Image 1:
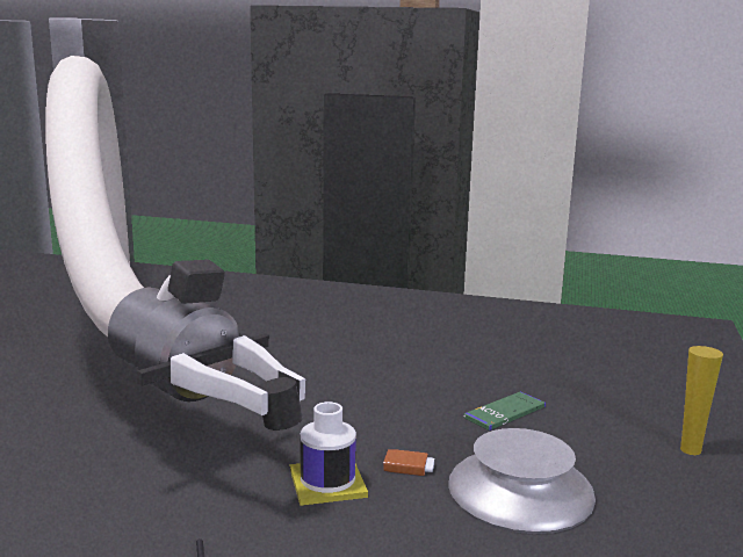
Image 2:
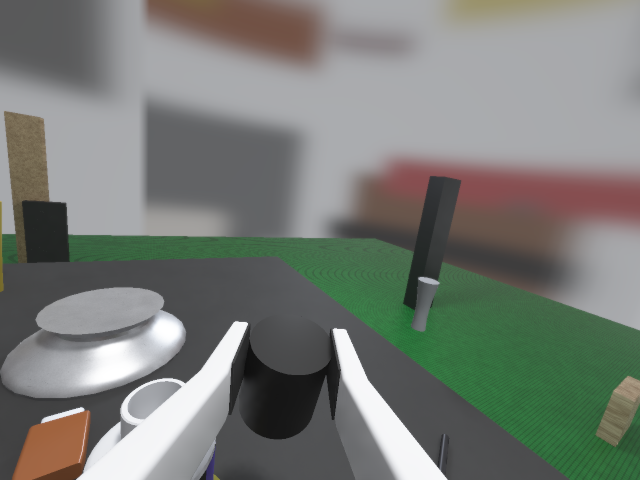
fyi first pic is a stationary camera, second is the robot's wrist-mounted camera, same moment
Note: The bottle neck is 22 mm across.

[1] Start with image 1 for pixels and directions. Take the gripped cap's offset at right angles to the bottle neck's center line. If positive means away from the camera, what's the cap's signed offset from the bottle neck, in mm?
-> -29 mm
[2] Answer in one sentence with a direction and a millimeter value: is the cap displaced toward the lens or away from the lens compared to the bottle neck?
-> It is displaced 29 mm toward the lens.
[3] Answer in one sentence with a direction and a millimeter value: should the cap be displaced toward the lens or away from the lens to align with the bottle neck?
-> It should be displaced 29 mm away from the lens.
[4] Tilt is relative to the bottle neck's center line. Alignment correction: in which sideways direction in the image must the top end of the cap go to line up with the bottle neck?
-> Right
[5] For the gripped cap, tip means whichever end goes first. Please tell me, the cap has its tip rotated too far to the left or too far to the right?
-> Too far to the right.
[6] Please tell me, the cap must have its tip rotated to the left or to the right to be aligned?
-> To the left.
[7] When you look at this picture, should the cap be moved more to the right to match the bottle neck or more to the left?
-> right
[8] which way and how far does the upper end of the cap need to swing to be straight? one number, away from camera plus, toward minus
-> -2°
